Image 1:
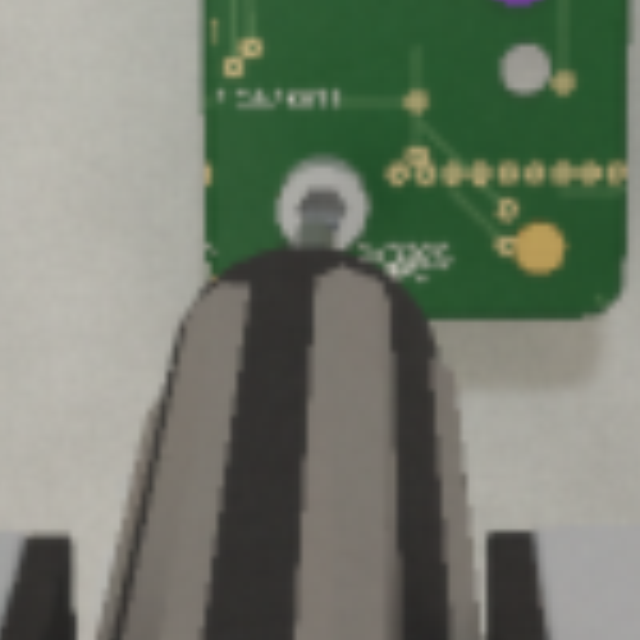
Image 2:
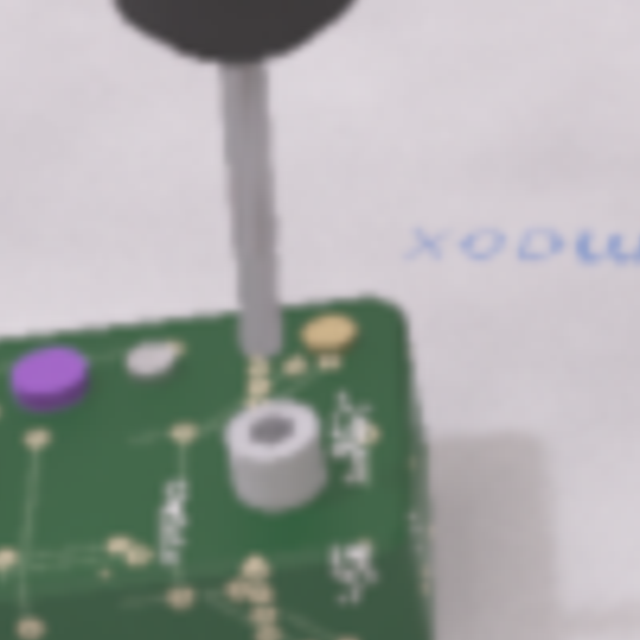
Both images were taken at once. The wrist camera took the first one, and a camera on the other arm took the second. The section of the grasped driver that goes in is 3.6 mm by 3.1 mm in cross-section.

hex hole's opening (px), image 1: (322, 210)
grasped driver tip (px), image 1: (313, 237)
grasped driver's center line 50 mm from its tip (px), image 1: (299, 466)
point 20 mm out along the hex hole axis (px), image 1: (318, 259)
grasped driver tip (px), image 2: (262, 347)
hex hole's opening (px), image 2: (271, 430)
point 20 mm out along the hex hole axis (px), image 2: (234, 228)
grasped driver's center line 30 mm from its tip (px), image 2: (239, 23)
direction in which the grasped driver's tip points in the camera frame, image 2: [-0.04, 0.83, 0.55]
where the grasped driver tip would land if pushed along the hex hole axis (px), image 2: (278, 433)
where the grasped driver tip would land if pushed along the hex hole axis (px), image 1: (315, 217)
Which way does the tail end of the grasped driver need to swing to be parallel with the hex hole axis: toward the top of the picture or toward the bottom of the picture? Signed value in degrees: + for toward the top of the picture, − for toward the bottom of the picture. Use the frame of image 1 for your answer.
5
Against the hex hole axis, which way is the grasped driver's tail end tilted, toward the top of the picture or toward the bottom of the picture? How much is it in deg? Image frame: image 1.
down, 5°
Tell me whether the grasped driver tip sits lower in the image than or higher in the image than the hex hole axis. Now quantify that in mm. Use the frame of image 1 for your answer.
lower, 0.6 mm
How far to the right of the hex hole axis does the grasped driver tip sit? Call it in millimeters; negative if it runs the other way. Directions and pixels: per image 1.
-0.5
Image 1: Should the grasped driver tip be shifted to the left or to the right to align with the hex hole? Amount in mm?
right, 0.5 mm
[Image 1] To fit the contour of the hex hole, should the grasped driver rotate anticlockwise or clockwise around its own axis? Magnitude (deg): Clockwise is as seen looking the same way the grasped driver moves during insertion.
Hard to tell from this view: probably between 30° clockwise and 5° anticlockwise. A closer look or another angle would help.
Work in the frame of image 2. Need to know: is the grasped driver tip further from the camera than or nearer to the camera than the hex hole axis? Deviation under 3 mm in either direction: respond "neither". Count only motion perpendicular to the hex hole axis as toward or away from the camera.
neither
